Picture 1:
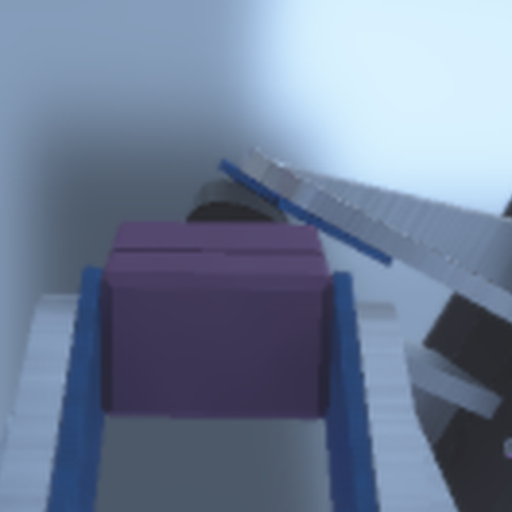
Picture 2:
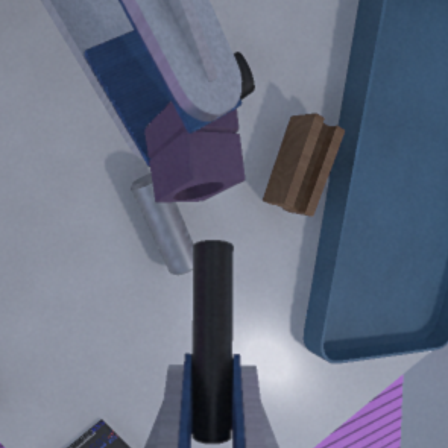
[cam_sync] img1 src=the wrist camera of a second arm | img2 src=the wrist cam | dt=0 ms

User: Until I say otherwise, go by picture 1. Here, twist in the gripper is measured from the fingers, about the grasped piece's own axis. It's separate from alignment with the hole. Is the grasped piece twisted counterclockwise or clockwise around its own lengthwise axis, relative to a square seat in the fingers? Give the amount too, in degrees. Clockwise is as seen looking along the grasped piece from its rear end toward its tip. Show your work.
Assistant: Across its tip, its midline runs from (188, 216) to (307, 286)
Square in the fingers, that would run from (188, 216) to (307, 286)
So it's rolled about 0°
Final answer: 0°
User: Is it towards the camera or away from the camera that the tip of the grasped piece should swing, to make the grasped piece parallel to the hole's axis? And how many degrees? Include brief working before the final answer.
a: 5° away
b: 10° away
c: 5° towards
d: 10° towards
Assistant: Tip at (248, 251)
50 mm back along its center line: (244, 220)
If it were straight, that would be at (243, 178)
The difference has a component of 41.2 px away from the camera
At about 4.95 px/mm, that's 41.2 / 4.95 = 8.3 mm
Its rear end leans asin(8.3 / 50) = 10° that way, so its tip points towards the camera
Final answer: b
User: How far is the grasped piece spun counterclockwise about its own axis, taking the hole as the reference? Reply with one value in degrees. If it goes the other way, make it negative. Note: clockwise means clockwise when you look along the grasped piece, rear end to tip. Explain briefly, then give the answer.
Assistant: Across its tip, its midline runs from (188, 216) to (307, 286)
Matched to the hole, that would run from (179, 250) to (317, 252)
So it's rolled about 30° counterclockwise
Final answer: +30
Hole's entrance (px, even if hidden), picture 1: (217, 287)
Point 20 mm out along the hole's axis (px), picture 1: (217, 246)
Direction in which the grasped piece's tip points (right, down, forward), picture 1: [0.00, 0.08, -1.00]
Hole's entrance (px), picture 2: (198, 191)
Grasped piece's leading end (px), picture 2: (213, 246)
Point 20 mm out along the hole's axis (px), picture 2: (206, 256)
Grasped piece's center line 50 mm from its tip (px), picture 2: (212, 408)
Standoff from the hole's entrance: 17.5 mm
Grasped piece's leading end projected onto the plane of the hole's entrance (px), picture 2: (205, 187)
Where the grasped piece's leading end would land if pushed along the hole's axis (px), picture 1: (250, 287)
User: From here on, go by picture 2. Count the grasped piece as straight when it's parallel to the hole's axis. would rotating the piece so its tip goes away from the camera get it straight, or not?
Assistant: no
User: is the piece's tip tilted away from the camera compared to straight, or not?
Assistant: yes
